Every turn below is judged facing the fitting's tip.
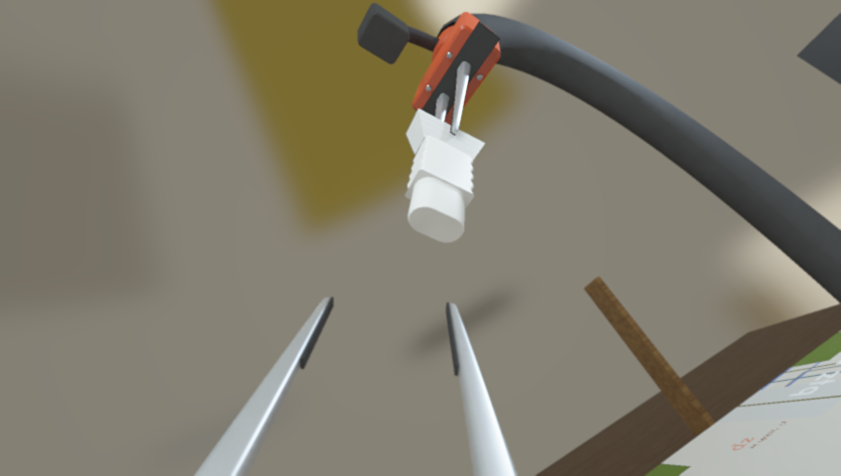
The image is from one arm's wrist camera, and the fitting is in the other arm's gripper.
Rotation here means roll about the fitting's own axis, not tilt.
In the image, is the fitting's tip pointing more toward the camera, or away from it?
Toward

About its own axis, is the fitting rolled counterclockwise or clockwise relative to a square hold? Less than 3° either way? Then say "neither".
Counterclockwise

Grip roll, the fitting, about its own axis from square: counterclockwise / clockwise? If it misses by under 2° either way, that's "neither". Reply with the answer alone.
Counterclockwise
